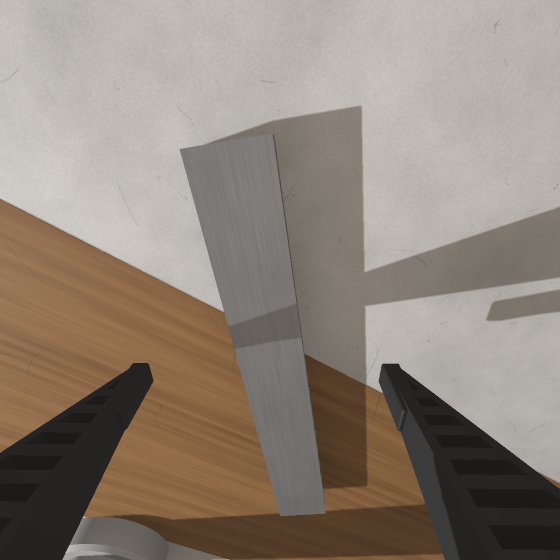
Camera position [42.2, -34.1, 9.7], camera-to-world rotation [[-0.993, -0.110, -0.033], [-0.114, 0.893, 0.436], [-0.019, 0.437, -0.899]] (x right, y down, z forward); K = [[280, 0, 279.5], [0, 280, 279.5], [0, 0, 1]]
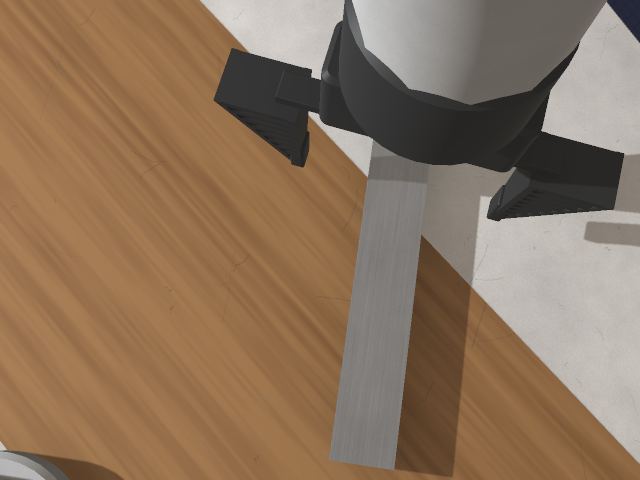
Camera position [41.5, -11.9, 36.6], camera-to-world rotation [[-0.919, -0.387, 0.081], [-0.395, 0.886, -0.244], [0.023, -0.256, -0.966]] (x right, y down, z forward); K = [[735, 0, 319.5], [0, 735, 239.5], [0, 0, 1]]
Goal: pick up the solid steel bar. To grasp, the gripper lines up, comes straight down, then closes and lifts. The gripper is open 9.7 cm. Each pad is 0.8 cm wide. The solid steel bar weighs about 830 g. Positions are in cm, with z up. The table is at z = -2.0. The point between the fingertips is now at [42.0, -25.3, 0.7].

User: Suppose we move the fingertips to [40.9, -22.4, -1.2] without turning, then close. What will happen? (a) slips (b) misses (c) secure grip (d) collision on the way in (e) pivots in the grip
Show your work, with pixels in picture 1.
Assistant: Open fingertips: [193, 389] and [376, 389]
Their height above the table: 0.8 cm
Way in: clear.
The fingers overlap it by 0.6 cm from their tips.
Width at the pads: 3.2 cm
Once gripped, the pads press on it about 5° from head-on.
Weight: about 830 g
Center of mass: [278, 382], 0.4 cm horizontally from the middle of where it's gripped
The pads can hold that.
Answer: c
